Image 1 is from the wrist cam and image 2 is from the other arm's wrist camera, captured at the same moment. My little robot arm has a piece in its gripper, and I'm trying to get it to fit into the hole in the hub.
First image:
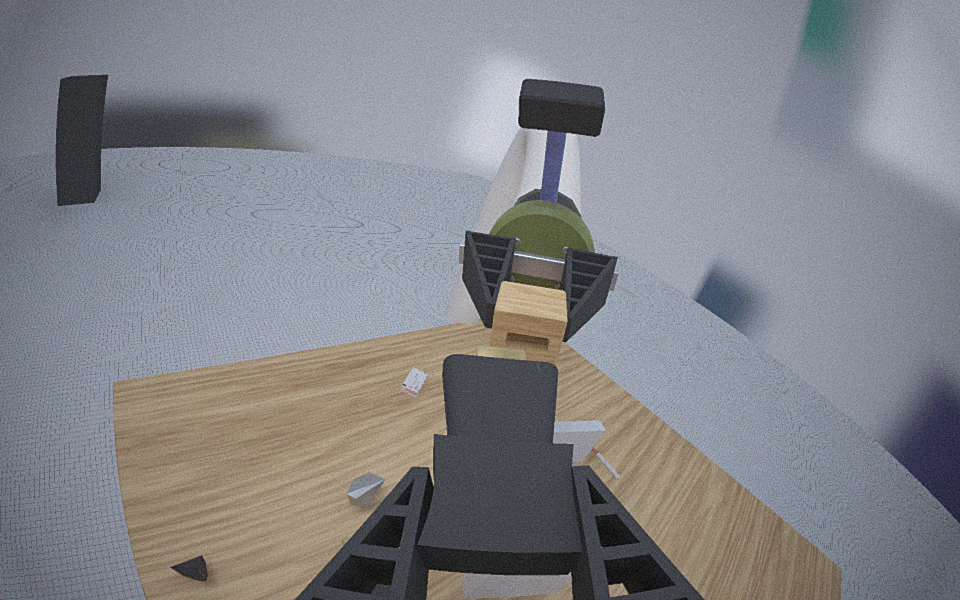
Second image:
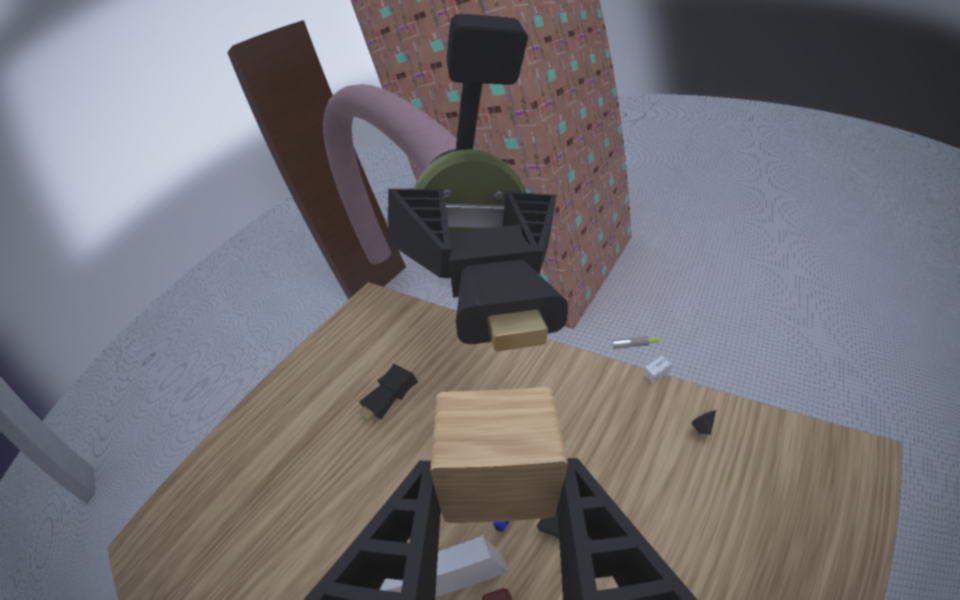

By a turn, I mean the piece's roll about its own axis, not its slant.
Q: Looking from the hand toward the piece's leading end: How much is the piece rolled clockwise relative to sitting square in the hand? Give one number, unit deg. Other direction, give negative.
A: 8
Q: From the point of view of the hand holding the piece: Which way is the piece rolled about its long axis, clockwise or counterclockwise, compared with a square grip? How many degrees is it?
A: 8° clockwise
